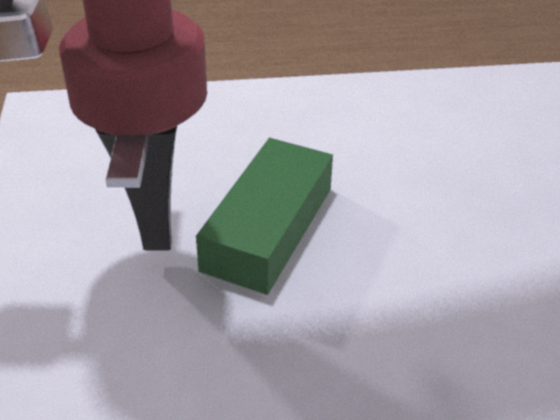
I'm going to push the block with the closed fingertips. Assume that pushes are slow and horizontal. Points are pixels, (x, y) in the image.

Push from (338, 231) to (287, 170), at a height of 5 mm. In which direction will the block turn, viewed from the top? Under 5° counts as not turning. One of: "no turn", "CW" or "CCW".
CCW
